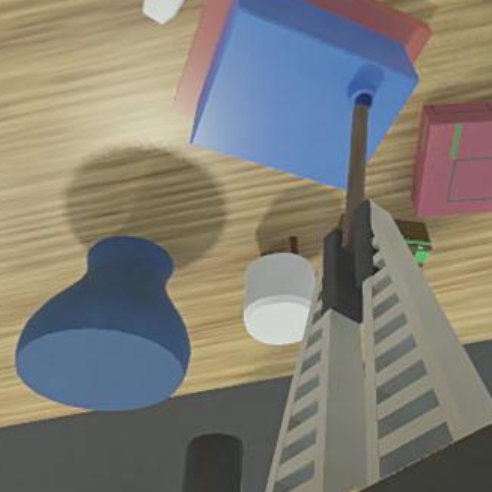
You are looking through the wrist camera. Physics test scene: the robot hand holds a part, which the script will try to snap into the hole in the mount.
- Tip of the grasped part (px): (360, 110)
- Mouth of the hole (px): (363, 102)
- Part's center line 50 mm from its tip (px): (352, 234)
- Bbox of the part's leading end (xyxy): [352, 104, 368, 116]
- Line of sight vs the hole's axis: 32.5°
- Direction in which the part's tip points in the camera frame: [0.08, -0.83, 0.55]
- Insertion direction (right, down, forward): [-0.09, -0.66, 0.74]
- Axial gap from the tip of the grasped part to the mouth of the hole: 2.0 mm
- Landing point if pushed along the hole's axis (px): (360, 107)
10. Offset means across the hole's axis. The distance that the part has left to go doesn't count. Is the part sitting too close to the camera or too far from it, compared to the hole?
Too far
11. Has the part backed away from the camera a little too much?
Yes
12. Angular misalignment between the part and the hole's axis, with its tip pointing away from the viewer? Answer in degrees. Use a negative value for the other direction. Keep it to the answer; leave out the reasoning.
-11.9
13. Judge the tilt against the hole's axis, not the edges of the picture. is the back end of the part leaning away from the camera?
yes
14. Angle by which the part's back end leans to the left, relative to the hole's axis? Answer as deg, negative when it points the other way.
+13.3
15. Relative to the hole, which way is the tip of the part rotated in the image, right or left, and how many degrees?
Right, 13.3 degrees
